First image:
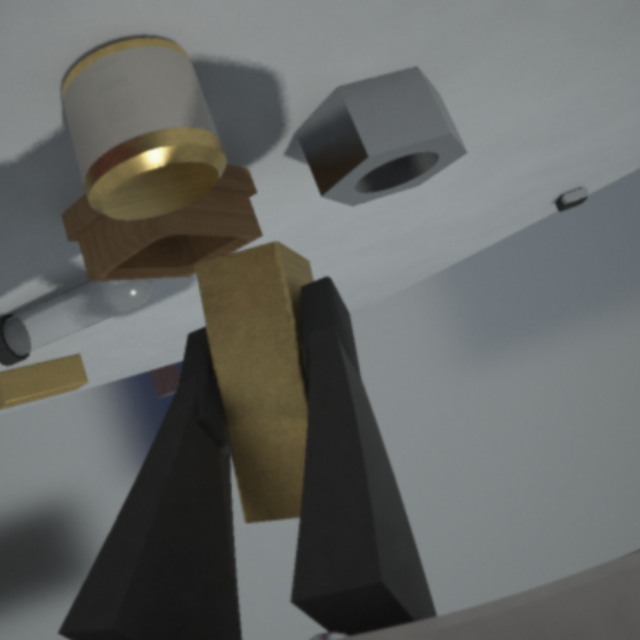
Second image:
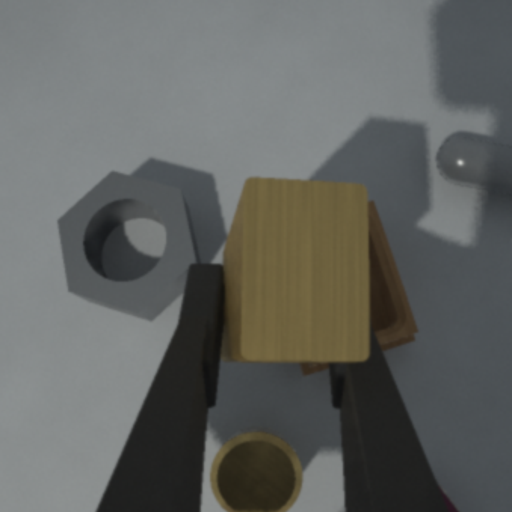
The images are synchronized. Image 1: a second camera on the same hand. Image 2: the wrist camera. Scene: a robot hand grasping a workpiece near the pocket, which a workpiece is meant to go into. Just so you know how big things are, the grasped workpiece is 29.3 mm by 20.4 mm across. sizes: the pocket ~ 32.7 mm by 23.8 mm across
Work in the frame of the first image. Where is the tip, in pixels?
(256, 262)

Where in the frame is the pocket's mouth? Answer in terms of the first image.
(178, 257)

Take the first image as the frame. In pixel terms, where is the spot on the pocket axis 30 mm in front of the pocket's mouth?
(212, 360)

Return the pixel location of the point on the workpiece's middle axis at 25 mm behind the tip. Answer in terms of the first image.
(276, 363)

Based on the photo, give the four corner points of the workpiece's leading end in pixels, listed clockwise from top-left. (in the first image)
(192, 264), (277, 240), (310, 261), (239, 280)

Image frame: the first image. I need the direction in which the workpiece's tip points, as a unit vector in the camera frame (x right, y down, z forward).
[-0.19, -0.98, 0.09]

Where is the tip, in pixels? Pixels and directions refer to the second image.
(261, 305)

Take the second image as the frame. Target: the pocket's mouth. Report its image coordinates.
(344, 280)

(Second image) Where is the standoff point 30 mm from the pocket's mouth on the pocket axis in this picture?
(361, 256)

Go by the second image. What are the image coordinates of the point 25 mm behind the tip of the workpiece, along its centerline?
(275, 293)

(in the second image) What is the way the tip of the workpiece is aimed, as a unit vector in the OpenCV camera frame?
[-0.13, 0.10, 0.99]

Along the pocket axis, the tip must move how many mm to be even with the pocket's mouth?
12.2 mm

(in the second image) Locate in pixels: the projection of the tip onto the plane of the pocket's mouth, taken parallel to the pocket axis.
(261, 311)

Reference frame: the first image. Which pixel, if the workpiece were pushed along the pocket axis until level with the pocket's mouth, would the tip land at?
(240, 217)

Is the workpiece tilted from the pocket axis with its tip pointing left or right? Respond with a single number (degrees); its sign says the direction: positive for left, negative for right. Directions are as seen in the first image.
-8

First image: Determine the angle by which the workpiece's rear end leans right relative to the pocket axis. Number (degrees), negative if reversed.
-8

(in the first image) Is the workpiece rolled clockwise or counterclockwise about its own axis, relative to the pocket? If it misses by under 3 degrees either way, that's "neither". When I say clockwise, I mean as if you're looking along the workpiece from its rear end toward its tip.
Clockwise

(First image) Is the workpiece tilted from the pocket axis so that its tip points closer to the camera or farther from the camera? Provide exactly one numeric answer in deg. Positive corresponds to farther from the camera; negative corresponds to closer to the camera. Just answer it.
0

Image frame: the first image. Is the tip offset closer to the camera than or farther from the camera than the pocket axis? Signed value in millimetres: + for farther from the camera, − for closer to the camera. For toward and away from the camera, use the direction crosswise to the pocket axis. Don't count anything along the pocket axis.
-16.3

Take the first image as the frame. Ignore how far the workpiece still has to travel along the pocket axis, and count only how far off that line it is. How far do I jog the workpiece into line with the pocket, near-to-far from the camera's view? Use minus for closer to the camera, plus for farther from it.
+16.3 mm

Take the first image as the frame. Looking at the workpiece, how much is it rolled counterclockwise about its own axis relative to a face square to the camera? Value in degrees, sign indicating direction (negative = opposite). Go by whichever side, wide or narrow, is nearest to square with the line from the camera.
18

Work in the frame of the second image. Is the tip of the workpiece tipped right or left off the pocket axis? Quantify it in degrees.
7 degrees left

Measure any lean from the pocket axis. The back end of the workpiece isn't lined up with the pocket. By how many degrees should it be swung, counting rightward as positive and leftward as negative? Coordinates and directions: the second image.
-7°

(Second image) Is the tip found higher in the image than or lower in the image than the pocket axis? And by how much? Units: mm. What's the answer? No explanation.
8.9 mm lower

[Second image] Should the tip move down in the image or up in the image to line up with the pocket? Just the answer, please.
Up
